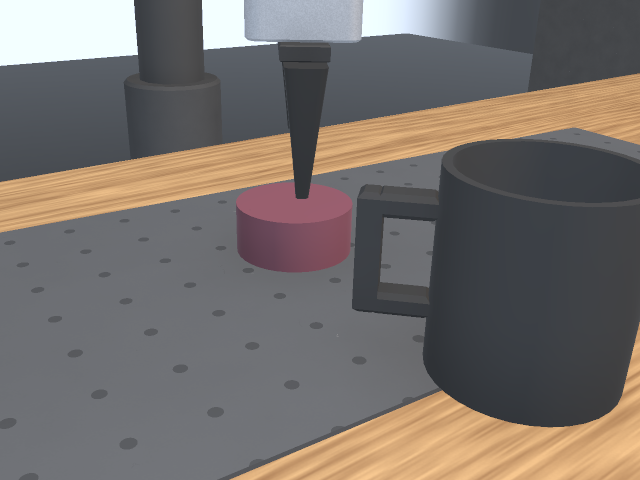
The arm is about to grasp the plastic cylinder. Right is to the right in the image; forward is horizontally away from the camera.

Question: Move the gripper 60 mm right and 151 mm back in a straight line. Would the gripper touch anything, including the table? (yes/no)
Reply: yes
